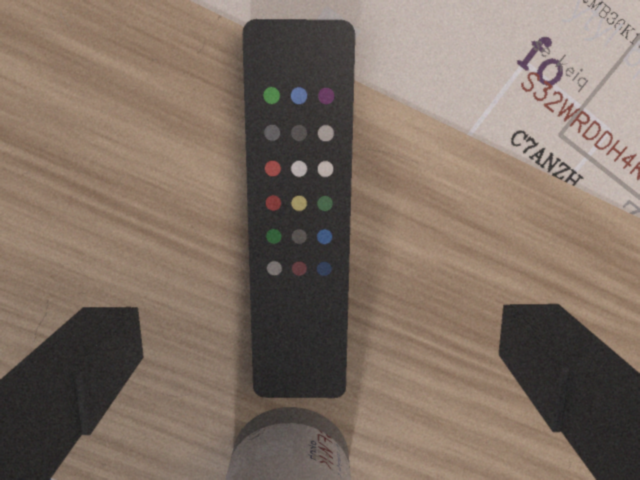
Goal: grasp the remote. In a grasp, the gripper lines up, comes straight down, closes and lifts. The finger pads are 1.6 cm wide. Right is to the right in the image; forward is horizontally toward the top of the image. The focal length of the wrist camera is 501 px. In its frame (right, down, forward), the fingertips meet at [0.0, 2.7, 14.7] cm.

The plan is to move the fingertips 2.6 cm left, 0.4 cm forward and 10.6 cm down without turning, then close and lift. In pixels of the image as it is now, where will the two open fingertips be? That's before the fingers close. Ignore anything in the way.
[161, 229] and [372, 227]

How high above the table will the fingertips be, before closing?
0.8 cm

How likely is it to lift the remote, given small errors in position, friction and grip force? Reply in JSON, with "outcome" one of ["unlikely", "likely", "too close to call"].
{"outcome": "likely"}

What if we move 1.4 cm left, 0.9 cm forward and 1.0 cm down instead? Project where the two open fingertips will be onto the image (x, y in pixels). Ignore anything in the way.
[104, 290] and [445, 288]

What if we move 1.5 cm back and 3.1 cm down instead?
[175, 332] and [466, 330]

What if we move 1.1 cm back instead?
[145, 364] and [496, 362]

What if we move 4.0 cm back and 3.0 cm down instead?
[179, 395] and [461, 393]

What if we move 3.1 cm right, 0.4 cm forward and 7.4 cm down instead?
[271, 248] and [514, 246]
